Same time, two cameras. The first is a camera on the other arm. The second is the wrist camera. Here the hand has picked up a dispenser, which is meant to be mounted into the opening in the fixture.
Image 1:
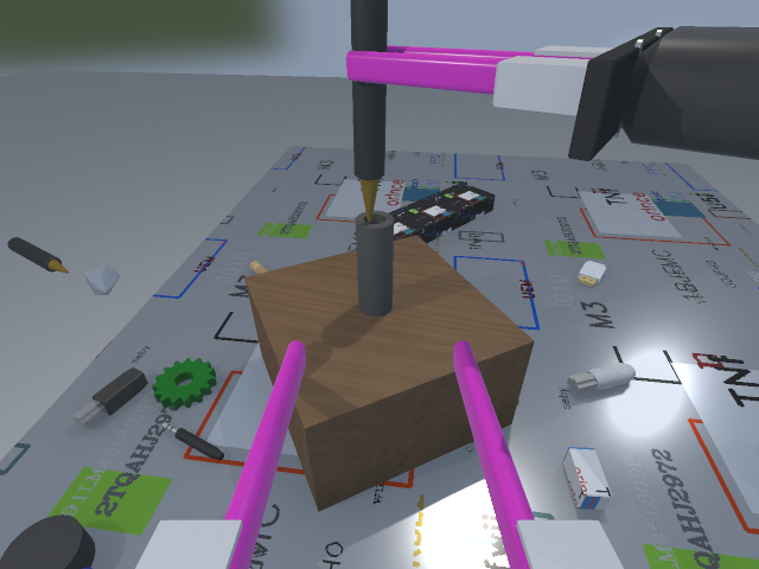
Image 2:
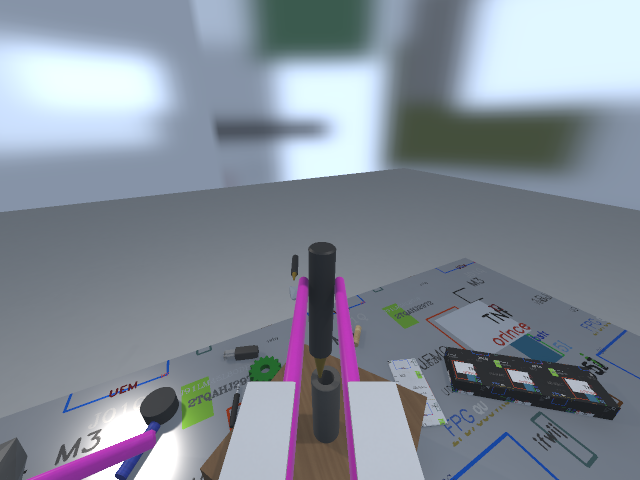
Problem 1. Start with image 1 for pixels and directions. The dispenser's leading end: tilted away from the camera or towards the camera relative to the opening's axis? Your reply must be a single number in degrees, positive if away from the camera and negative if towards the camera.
-1.3
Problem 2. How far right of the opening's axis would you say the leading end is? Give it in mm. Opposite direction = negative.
-2.8
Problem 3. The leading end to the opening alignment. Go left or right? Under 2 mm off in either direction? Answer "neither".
right
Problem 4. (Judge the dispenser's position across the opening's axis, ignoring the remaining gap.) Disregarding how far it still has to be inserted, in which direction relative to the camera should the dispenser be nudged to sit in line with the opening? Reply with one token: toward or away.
away
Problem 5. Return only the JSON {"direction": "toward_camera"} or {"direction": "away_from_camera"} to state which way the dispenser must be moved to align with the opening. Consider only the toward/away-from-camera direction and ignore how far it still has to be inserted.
{"direction": "away_from_camera"}
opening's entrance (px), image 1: [374, 218]
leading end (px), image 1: [369, 221]
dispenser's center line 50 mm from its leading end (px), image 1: [369, 125]
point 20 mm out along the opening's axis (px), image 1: [374, 183]
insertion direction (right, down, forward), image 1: [0.00, 0.81, 0.58]
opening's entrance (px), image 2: [325, 377]
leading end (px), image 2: [319, 376]
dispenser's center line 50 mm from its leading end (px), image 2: [320, 321]
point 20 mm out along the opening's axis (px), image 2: [325, 357]
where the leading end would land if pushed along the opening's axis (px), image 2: [319, 376]
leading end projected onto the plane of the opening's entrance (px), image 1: [369, 221]
